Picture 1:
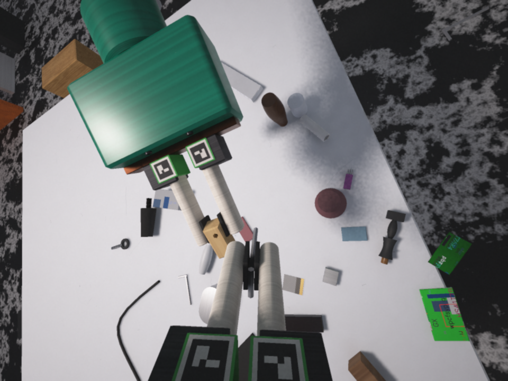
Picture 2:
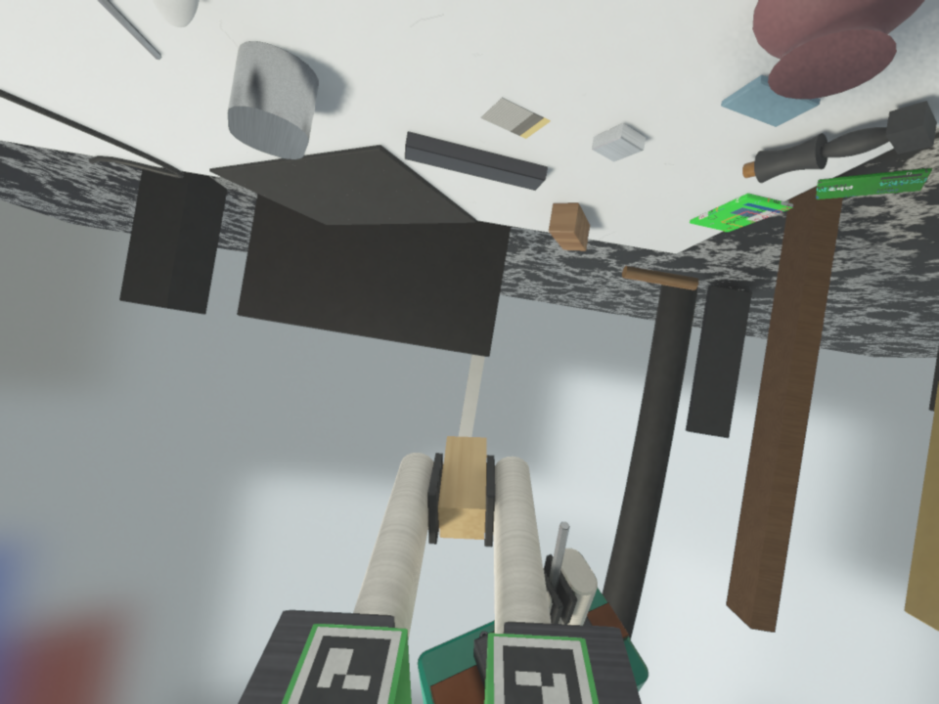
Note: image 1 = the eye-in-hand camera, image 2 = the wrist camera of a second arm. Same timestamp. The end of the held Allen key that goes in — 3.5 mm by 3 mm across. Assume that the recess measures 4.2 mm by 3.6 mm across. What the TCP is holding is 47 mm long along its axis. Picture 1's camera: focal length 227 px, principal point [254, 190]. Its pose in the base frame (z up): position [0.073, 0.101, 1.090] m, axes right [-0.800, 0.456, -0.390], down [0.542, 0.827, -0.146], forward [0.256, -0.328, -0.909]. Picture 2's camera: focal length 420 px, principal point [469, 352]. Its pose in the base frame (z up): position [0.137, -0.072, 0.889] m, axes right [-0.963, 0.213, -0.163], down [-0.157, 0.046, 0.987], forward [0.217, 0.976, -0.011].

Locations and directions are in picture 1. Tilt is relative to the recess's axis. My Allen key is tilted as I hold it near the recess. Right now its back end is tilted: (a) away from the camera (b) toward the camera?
b

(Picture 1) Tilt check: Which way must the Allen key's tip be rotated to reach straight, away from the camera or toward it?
The tip must be rotated 2.1° toward the camera.

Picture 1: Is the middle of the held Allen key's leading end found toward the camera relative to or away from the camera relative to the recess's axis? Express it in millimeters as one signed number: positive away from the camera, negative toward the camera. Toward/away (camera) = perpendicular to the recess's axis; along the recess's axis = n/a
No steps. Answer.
-16

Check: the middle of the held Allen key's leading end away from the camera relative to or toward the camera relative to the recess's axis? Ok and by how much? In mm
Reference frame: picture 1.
Toward, 16 mm
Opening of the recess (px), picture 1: [215, 235]
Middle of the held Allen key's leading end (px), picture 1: [255, 229]
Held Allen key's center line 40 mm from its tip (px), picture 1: [251, 265]
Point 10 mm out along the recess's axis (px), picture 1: [212, 243]
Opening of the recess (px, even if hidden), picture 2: [466, 520]
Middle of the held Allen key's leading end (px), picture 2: [564, 525]
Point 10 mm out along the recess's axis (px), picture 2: [466, 538]
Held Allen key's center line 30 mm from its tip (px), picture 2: [554, 577]
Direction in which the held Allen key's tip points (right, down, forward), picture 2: [0.01, -0.85, -0.53]
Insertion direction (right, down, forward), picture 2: [0.01, -0.82, -0.57]
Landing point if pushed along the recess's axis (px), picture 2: [567, 515]
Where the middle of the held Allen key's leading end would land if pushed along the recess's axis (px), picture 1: [256, 225]

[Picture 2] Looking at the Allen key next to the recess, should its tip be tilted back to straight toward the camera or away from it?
Its tip should be tilted back toward the camera.

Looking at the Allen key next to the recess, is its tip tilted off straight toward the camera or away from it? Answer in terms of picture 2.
Its tip is tilted off away from the camera.

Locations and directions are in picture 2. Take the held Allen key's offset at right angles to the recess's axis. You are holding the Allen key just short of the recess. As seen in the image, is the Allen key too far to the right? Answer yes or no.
Yes

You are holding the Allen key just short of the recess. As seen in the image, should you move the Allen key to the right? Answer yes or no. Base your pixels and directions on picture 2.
No
